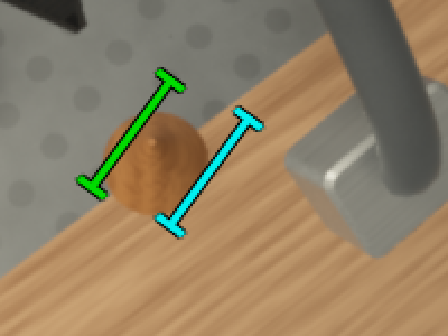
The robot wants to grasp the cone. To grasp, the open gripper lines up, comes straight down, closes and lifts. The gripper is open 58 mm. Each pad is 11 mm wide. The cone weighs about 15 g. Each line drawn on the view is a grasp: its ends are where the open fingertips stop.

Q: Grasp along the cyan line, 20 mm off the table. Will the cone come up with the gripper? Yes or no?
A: No
